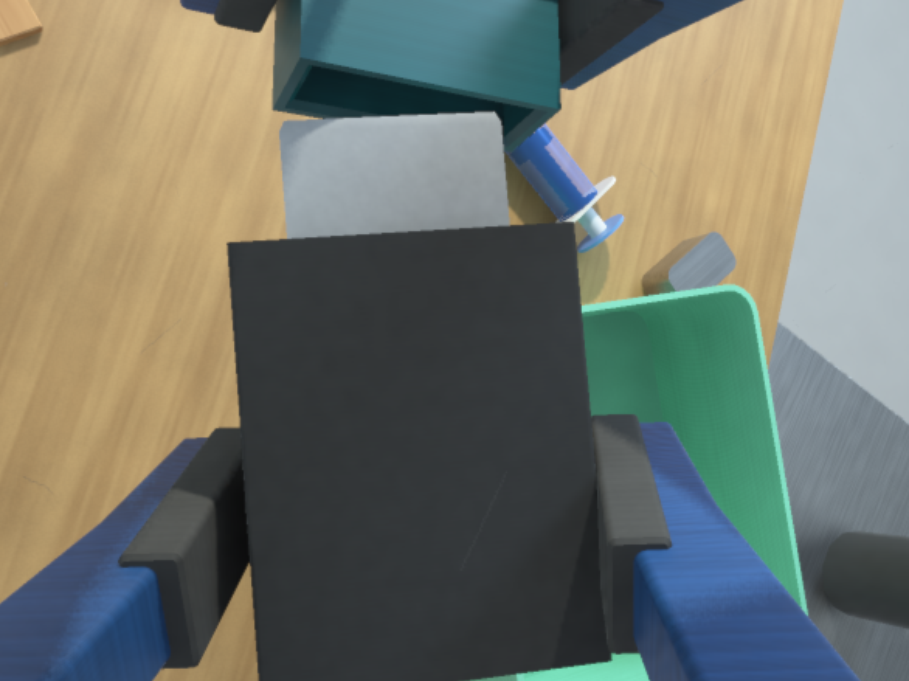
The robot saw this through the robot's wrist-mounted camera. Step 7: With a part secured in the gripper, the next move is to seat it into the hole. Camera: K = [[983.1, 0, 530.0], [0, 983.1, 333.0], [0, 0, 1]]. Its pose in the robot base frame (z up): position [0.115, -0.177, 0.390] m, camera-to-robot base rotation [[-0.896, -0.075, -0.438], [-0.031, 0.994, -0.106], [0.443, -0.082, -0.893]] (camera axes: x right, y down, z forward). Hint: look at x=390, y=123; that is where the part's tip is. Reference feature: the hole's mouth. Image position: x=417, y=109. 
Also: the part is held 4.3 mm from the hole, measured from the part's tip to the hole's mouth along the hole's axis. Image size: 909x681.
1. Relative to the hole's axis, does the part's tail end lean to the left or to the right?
Right
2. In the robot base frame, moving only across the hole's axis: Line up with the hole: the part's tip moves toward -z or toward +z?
-z
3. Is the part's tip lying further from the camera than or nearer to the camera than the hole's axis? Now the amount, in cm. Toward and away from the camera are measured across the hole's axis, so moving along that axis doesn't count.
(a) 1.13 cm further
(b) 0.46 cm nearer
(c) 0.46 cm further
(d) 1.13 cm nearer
b
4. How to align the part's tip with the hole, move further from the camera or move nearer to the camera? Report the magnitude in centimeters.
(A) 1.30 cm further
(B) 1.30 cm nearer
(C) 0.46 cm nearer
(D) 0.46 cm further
D
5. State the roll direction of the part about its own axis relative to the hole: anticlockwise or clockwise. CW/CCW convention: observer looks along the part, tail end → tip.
Anticlockwise
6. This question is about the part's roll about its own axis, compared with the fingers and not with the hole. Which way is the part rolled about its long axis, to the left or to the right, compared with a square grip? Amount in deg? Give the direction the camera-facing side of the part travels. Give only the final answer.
Right, 9.5°
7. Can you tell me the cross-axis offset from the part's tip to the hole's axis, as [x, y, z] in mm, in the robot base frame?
[-4.9, 0.4, -3.2]
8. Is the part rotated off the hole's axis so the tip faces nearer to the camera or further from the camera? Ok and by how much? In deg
Nearer, 9.8°
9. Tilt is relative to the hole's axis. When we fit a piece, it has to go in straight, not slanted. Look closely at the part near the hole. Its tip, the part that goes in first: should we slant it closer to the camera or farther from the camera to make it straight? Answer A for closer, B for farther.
B
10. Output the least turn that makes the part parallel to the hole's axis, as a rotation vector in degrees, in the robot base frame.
[8, 1, -8]
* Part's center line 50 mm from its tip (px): x=421, y=508
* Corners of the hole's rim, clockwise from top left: x=314, y=69, x=538, y=113, x=504, y=143, x=293, y=106
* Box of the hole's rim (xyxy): [293, 69, 538, 143]
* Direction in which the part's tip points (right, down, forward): [-0.08, -1.00, 0.04]
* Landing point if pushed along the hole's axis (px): x=390, y=93
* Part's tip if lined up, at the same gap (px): x=417, y=139
